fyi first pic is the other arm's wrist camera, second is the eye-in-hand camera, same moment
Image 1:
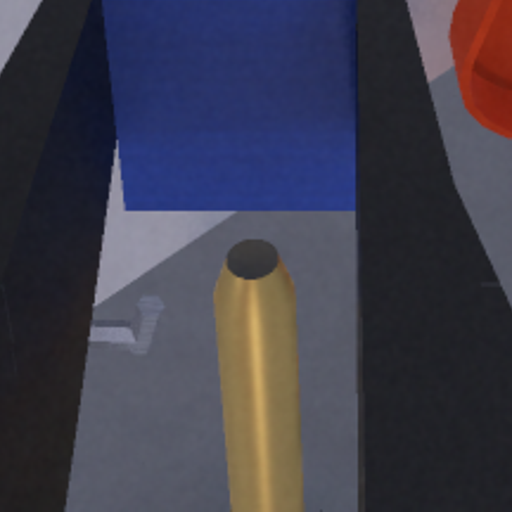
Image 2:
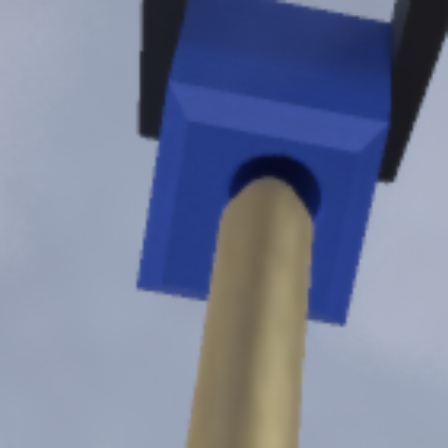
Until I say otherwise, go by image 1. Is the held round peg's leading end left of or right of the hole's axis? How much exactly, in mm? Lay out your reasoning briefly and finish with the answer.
Tip at (252, 258), hole at (258, 160)
Gap along the axis ≈ 8.9 mm
Pushed straight in, it lands at (249, 192)
Its miss has a component of 10.2 px left
Scale that way ≈ 10.68 px/mm
Offset = 10.2 / 10.68 = 1.0 mm
=> Left, 1.0 mm

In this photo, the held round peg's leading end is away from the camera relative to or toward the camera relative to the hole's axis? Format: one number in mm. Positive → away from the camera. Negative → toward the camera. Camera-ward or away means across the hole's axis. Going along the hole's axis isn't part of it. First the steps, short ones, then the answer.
Image 1: tip at (252, 258), hole at (258, 160)
Image 2: tip at (269, 203), hole at (274, 199)
Let g be the gap along the axis, d the offset away from image 1's camera, and s the offset to the right in image 1
s ≈ -1.0 mm
In image 1 it looks 9.2 mm out along the axis: 0.71 g - 0.7 d = 9.2
In image 2 it looks 0.4 mm out along the axis: 0.45 g + 0.88 d + 0.12 s = 0.4
Solving: g = 9.0 mm, d = -4.0 mm
=> -4.0

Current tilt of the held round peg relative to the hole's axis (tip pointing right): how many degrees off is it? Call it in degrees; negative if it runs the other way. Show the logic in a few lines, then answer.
Tip at (252, 258)
30 mm back along its center line: (264, 455)
If it were straight, that would be at (261, 455)
The difference has a component of 2.9 px right
At about 9.42 px/mm, that's 2.9 / 9.42 = 0.3 mm
Its back end leans asin(0.3 / 30) = 1° that way, so its tip points left
=> -1

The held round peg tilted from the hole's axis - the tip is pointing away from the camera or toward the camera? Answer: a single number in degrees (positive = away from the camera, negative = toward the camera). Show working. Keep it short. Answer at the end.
Tip at (252, 258)
30 mm back along its center line: (264, 455)
If it were straight, that would be at (261, 455)
The difference has a component of 0.5 px toward the camera
At about 8.29 px/mm, that's 0.5 / 8.29 = 0.1 mm
Its back end leans asin(0.1 / 30) = 0° that way
=> 0
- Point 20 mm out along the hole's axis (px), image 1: (264, 303)
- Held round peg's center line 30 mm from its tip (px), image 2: (248, 386)
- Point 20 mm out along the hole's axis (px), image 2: (260, 307)
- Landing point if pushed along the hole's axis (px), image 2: (274, 159)

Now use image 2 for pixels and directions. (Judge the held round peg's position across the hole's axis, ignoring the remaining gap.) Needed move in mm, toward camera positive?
-4.1 mm

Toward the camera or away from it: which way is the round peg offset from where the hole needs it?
Toward
